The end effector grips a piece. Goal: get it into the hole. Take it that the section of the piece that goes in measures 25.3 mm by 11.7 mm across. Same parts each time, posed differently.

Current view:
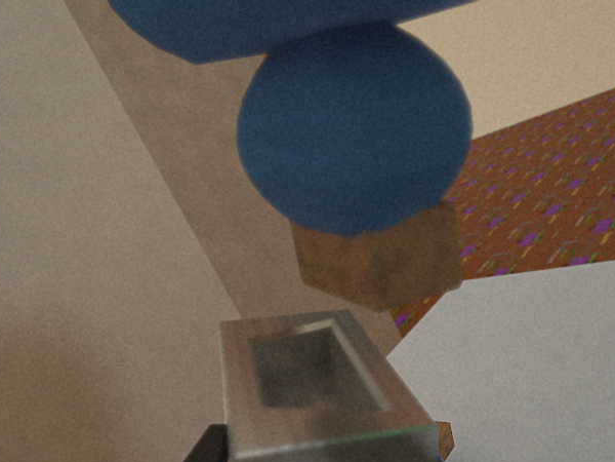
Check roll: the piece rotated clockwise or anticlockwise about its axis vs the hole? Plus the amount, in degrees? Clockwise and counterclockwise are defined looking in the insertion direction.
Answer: anticlockwise, 21°
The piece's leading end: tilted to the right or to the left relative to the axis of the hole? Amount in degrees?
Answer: right, 9°
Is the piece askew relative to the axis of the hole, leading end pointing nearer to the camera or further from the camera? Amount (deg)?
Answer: further, 2°
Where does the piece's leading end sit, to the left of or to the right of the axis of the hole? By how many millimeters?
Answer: right, 9.5 mm
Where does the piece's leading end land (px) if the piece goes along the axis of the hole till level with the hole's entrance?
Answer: [368, 366]

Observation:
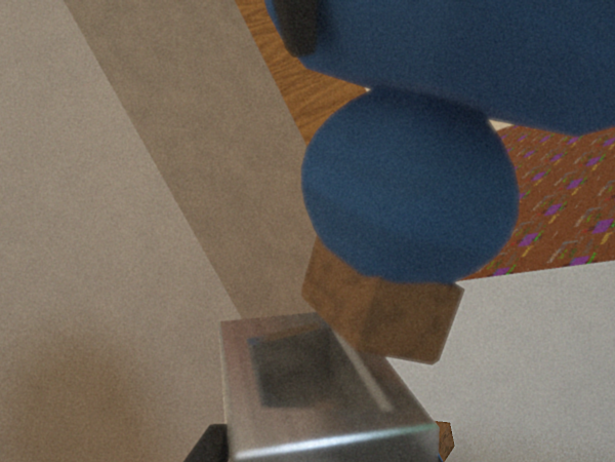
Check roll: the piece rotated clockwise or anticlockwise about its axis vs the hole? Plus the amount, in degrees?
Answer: anticlockwise, 14°
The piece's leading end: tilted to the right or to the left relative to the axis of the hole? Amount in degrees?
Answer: left, 17°
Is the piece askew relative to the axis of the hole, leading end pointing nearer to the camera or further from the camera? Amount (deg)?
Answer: nearer, 1°
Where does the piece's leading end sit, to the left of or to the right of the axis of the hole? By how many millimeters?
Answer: right, 7.8 mm
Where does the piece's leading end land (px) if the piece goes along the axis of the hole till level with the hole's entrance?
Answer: [356, 358]

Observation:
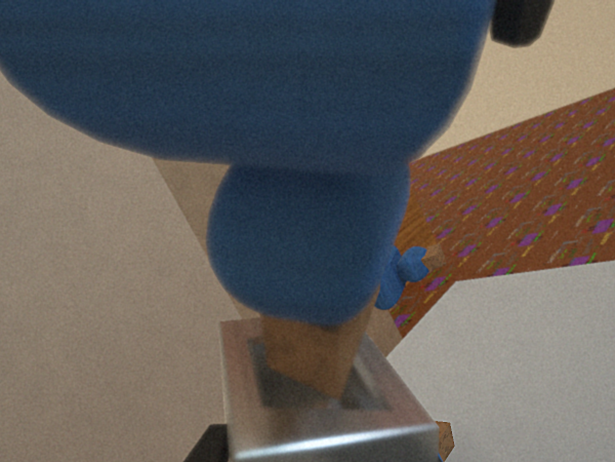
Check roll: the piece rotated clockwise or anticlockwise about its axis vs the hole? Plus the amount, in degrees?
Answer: clockwise, 31°
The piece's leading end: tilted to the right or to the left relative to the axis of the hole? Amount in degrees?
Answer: right, 2°
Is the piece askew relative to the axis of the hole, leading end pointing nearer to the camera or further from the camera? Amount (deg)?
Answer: further, 16°
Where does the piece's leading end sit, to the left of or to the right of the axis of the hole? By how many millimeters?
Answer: right, 3.0 mm
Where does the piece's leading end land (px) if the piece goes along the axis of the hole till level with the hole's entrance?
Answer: [325, 360]
